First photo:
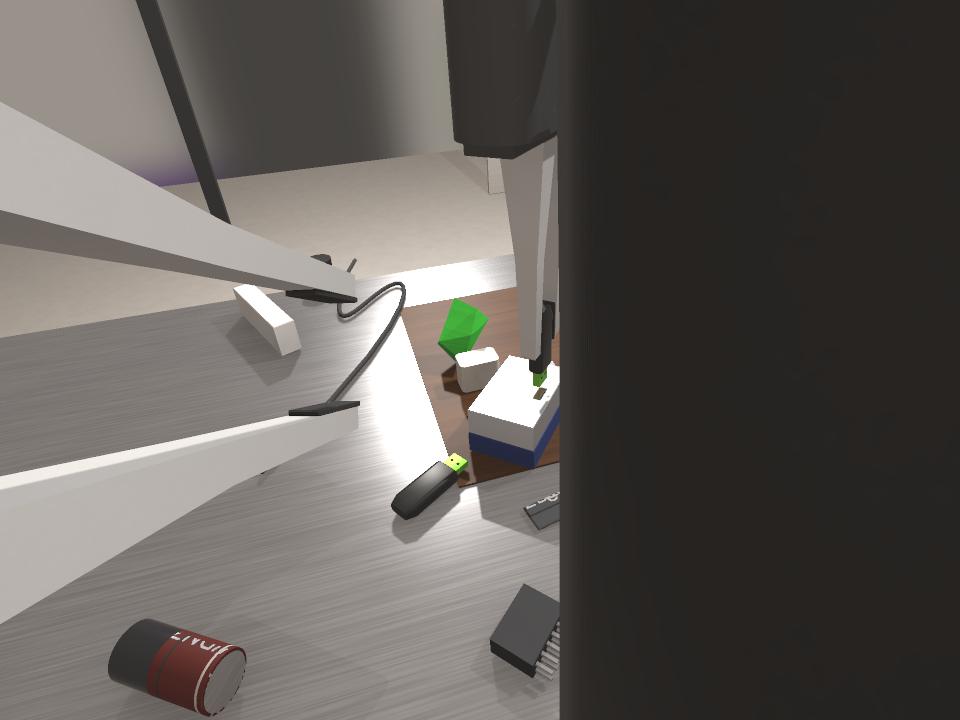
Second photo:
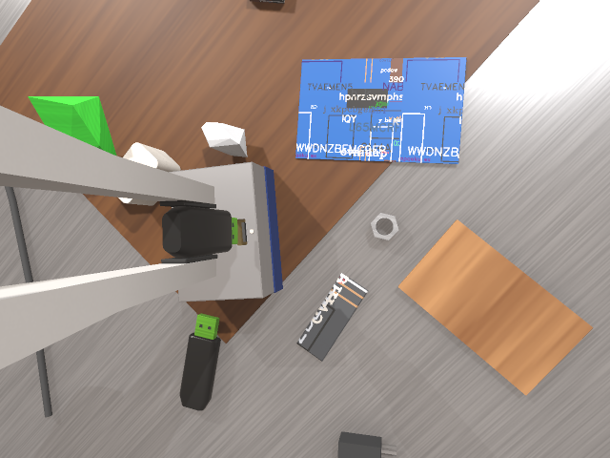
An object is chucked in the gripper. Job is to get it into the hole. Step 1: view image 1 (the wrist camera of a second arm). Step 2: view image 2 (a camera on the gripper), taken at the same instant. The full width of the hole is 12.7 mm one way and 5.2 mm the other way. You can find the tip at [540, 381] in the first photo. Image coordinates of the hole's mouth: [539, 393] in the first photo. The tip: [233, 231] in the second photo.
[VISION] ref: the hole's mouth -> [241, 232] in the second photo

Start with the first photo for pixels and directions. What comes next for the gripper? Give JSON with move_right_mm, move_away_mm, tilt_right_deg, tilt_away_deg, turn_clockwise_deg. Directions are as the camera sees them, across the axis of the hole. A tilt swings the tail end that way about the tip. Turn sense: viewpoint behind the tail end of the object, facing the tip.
{"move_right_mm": 0.0, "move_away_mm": -0.7, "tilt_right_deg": 0, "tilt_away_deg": 0, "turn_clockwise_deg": -3}

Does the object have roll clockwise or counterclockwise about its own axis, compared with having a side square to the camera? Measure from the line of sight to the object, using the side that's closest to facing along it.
clockwise
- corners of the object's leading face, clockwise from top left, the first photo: [540, 375], [547, 377], [539, 387], [532, 385]
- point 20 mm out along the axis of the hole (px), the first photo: [540, 368]
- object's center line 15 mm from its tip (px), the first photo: [540, 362]
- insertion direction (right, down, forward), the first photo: [0.06, 0.83, 0.56]
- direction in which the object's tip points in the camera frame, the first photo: [0.06, 0.83, 0.56]
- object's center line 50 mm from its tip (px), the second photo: [176, 232]
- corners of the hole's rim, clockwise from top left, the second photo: [235, 219], [245, 218], [247, 244], [237, 245]
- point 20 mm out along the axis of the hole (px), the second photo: [224, 232]
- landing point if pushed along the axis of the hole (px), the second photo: [240, 230]
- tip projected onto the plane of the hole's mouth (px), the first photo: [540, 393]
